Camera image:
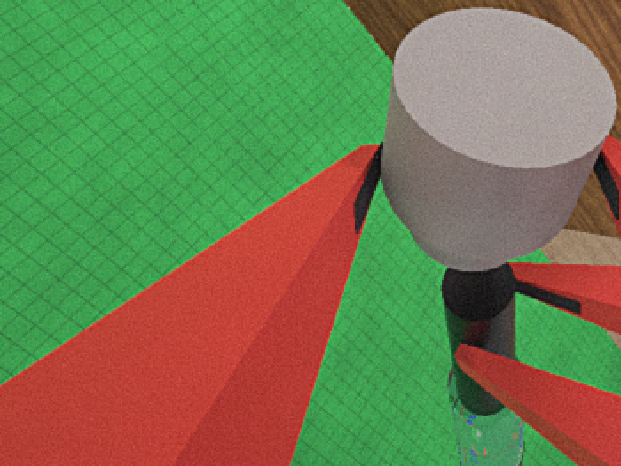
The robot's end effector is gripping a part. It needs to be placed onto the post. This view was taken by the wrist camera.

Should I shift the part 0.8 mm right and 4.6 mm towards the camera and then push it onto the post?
No. Swing the part's back end 12 degrees left, pivoting on its leading end. Then make that move, and push it straight on.
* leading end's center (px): [469, 210]
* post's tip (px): [478, 283]
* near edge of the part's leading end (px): [473, 272]
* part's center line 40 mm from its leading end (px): [500, 101]
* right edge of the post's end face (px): [514, 278]
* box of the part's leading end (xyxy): [405, 159, 530, 271]
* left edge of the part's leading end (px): [405, 210]
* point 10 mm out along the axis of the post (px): [476, 263]
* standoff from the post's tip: 27.1 mm
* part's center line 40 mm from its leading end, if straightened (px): [460, 98]
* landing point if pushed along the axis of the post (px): [474, 268]
